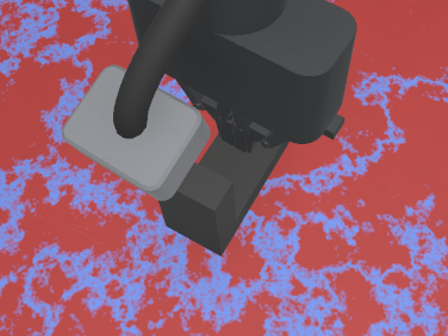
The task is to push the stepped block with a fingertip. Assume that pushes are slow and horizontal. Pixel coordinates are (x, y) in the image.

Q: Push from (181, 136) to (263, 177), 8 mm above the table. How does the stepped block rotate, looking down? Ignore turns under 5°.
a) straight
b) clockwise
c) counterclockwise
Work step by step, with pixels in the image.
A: In the image, it goes mostly right.
The center of mass is at (217, 184). Projected to the push's height, it's at (218, 194).
The push's line passes above the center of mass.
Pushing right, above the center of mass, turns it clockwise.
Answer: b
